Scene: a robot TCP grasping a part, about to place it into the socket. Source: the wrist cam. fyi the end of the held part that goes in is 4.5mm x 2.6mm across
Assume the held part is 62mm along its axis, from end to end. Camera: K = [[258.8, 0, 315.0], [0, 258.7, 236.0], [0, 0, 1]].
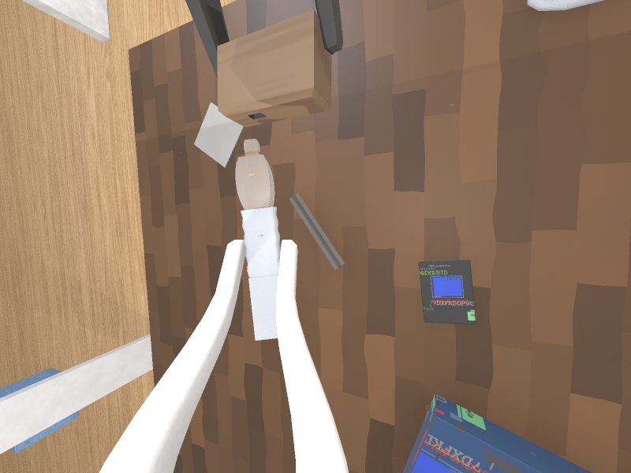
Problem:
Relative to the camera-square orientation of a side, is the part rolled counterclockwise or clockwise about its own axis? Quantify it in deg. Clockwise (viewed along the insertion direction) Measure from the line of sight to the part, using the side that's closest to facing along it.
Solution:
Can't tell exactly from this view: somewhere between 15° clockwise and 17° counterclockwise. A closer look or another angle would help.
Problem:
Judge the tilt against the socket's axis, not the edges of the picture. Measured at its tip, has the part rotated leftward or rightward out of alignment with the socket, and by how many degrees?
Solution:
Leftward, 6°
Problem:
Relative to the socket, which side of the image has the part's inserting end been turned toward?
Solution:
Left
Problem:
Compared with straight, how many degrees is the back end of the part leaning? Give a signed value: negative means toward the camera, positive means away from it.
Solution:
-4°
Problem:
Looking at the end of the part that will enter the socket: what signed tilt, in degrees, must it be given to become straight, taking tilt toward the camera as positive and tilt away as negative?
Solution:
4°
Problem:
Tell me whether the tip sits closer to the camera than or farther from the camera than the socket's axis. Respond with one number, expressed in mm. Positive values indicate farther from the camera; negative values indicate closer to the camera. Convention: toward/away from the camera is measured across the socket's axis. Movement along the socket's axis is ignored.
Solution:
1.8
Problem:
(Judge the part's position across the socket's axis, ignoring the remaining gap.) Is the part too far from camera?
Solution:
Yes
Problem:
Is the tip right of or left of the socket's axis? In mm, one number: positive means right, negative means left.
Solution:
-1.8
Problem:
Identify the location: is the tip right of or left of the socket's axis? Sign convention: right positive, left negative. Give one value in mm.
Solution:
-1.8
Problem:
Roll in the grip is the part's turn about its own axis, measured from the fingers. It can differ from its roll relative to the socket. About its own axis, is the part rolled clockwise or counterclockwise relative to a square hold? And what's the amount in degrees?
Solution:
Can't tell exactly from this view: somewhere between 19° clockwise and 13° counterclockwise. I'd look again from closer, or from another side.
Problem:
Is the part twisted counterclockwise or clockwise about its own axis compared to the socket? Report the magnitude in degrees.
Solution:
Hard to tell from this view: somewhere between 34° clockwise and 2° clockwise. I'd look again from closer, or from another side.
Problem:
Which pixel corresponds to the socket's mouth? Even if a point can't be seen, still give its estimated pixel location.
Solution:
x=257, y=116
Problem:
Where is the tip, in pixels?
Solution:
x=251, y=140
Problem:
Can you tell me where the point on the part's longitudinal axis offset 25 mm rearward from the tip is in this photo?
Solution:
x=259, y=219
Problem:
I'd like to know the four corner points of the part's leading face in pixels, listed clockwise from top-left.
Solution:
x=244, y=139, x=256, y=138, x=257, y=140, x=246, y=142
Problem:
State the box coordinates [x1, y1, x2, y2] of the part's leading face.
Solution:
[244, 138, 257, 142]
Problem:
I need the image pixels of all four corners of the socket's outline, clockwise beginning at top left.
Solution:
x=247, y=115, x=260, y=112, x=267, y=116, x=253, y=119
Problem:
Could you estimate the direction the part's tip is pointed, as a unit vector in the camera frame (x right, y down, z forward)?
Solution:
[-0.11, -0.99, 0.01]
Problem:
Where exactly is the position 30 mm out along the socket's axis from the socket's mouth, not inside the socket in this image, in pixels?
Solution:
x=257, y=213
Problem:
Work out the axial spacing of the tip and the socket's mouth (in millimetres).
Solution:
6.9
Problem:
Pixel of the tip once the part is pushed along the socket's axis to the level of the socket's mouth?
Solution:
x=251, y=118
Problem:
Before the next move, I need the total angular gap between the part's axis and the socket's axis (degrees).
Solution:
7
